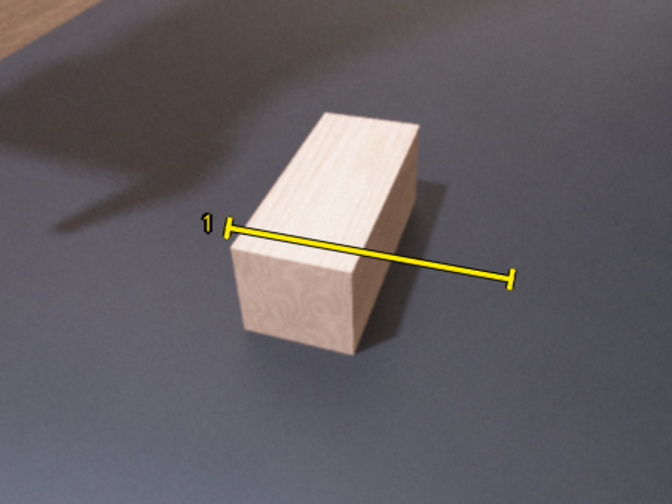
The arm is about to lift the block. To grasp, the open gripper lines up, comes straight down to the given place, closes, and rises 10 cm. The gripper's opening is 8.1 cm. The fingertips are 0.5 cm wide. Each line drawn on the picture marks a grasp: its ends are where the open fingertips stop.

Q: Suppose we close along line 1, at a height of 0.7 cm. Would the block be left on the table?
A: No
